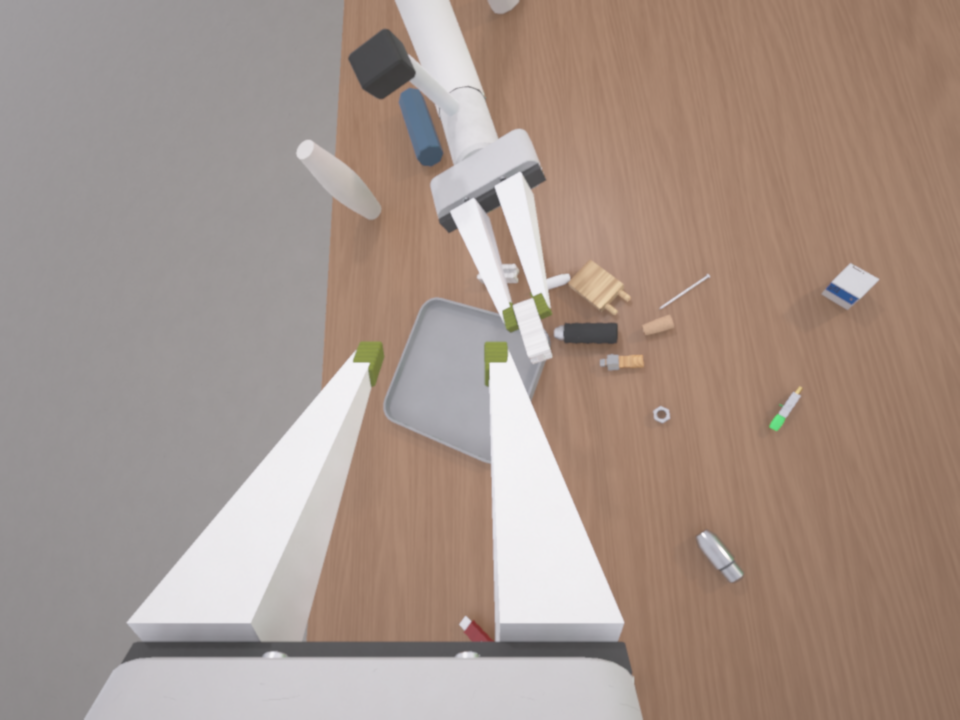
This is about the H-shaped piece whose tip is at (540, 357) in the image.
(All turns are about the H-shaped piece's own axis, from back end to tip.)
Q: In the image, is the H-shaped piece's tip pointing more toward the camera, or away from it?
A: Toward

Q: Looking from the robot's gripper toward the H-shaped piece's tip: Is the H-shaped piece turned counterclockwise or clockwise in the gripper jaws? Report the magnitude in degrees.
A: Counterclockwise, 10°
